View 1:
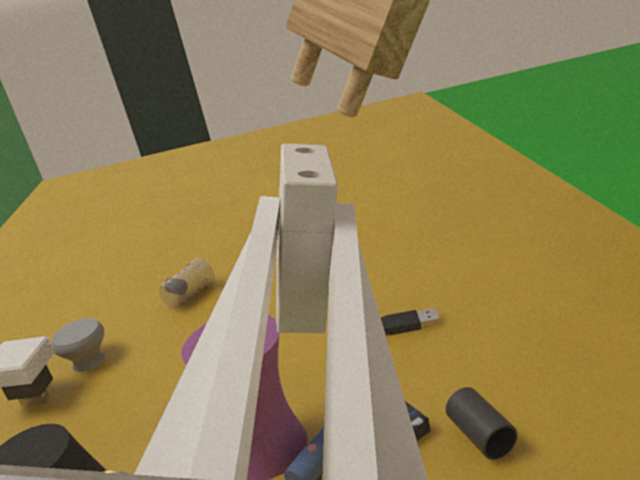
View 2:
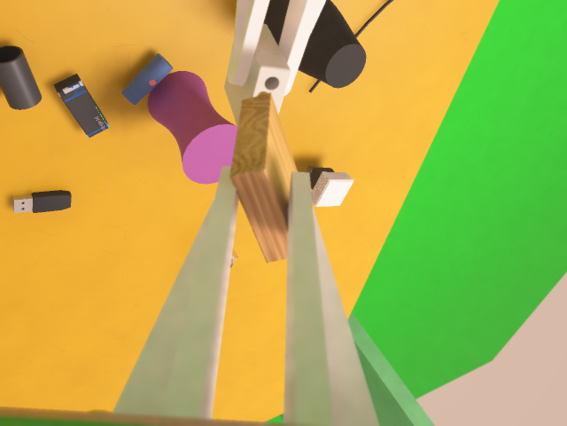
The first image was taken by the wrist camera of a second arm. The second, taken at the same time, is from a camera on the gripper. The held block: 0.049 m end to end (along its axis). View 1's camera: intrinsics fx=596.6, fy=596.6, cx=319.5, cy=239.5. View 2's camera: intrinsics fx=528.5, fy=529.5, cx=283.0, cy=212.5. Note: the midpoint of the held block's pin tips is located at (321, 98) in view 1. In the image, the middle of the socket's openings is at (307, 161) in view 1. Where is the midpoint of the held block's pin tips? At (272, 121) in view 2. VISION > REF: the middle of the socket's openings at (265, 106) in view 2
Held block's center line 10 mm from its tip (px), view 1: (338, 51)
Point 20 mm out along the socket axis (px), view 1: (312, 69)
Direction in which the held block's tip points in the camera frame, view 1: [-0.34, 0.86, 0.39]
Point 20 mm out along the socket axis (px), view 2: (279, 140)
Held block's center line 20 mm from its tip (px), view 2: (270, 155)
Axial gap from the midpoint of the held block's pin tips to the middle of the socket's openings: 14.7 mm
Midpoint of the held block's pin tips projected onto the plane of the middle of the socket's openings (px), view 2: (262, 97)
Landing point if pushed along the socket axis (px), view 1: (317, 166)

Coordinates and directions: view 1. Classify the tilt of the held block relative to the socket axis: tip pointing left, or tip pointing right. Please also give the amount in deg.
16 degrees left

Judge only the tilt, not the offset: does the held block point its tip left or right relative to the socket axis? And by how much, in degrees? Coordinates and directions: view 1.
16 degrees left

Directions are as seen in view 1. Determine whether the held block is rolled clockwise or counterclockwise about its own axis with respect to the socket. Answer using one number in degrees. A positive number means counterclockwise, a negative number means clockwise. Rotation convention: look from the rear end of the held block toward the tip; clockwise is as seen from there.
+32

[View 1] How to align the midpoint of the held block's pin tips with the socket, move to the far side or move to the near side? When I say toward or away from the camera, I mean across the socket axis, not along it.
Far side

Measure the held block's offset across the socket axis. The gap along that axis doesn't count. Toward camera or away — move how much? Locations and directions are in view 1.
3.1 mm away from the camera.

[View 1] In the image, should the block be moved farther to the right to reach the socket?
No

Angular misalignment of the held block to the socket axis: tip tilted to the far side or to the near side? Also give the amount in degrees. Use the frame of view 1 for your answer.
0 degrees

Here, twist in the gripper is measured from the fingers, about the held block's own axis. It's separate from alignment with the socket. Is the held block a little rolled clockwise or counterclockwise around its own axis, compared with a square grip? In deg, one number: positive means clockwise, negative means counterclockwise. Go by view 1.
-21

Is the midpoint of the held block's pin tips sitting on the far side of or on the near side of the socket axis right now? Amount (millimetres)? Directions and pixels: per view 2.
3.8 mm to the near side

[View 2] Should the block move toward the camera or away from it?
away
